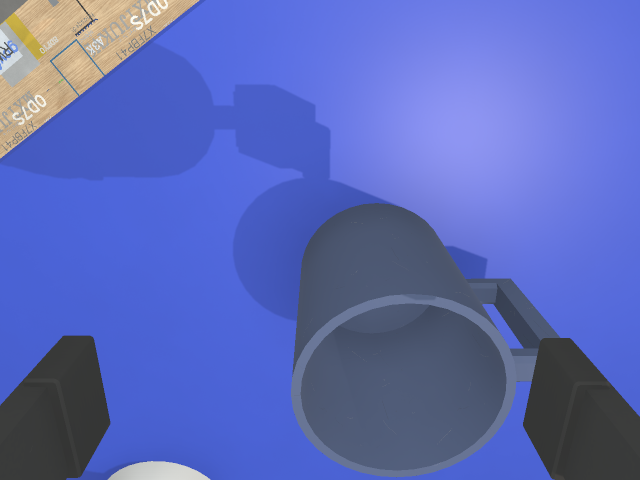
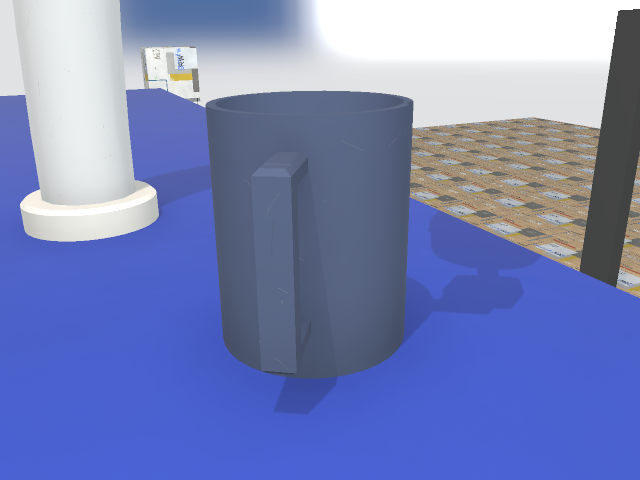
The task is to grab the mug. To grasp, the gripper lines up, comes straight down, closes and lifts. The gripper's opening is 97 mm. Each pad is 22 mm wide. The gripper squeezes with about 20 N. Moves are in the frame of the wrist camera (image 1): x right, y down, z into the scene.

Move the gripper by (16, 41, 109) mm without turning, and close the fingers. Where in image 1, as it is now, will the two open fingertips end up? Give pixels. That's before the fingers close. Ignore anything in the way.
(247, 400) and (459, 401)

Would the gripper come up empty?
Yes
